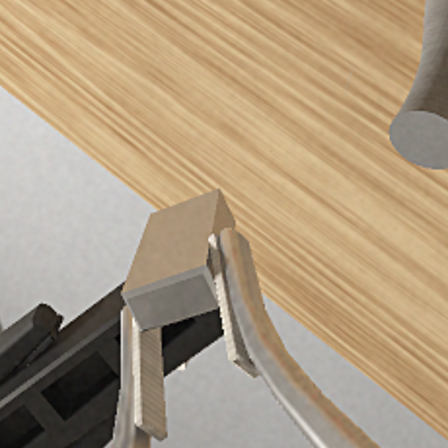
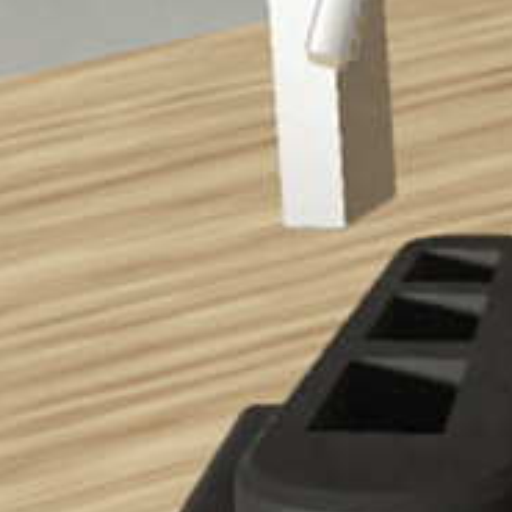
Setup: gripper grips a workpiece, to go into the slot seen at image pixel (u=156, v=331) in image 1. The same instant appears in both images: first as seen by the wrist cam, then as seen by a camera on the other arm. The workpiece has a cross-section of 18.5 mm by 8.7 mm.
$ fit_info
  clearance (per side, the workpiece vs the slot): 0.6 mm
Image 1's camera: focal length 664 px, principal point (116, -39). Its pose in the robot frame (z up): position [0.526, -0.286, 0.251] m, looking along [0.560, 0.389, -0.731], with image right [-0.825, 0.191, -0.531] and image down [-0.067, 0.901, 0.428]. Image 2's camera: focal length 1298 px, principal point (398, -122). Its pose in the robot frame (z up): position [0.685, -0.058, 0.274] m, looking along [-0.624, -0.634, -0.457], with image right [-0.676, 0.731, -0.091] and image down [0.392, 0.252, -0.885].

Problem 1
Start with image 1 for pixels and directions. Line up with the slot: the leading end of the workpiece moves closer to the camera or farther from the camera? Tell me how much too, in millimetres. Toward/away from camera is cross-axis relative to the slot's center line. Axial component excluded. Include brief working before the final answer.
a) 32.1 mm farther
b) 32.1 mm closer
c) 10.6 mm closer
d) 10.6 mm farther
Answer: Image 1: leading end at (192, 215), slot at (156, 331)
Image 2: leading end at (343, 216), slot at (454, 265)
Let g be the gap along the axis, d the offset away from image 1's camera, and s the offset to the right in image 1
s ≈ 6.1 mm
In image 1 it looks -25.6 mm out along the axis: 0.57 g + 0.82 d - 0.02 s = -25.6
In image 2 it looks 6.7 mm out along the axis: 0.98 g - 0.14 d + 0.12 s = 6.7
Solving: g = 1.5 mm, d = -32.1 mm
=> a
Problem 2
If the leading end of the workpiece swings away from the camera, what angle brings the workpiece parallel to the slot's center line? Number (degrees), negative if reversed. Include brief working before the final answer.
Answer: If it were straight, the workpiece would be seen about 26° from end-on
It's seen about 28° from end-on
Its rear end leans 28 - 26 = 2° farther from the camera, so its leading end points closer to the camera
=> 2
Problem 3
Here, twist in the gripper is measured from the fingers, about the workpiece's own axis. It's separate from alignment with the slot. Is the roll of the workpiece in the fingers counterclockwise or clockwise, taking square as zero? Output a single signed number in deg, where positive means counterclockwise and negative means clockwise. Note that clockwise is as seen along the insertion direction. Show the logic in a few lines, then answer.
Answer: Across its leading end, its midline runs from (162, 226) to (224, 204)
Square in the fingers, that would run from (168, 234) to (218, 195)
So it's rolled about 17° clockwise
=> -17
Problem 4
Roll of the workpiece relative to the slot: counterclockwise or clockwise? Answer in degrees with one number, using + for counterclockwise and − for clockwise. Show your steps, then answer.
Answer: Across its leading end, its midline runs from (162, 226) to (224, 204)
Matched to the slot, that would run from (167, 233) to (219, 196)
So it's rolled about 14° clockwise
=> -14
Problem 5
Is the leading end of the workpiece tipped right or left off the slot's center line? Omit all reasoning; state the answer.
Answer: right
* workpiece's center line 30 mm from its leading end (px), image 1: (174, 290)
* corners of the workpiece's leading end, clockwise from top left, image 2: (294, 230), (345, 201), (388, 202), (341, 232)
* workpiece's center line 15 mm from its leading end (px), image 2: (336, 107)
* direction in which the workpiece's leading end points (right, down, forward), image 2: [0.07, 1.00, -0.02]
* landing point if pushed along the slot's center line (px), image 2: (343, 226)
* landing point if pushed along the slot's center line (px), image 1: (193, 212)
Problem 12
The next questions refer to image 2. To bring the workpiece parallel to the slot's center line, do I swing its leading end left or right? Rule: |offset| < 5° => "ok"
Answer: ok
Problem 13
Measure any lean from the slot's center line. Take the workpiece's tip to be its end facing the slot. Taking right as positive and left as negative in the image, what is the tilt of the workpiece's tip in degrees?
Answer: 3°
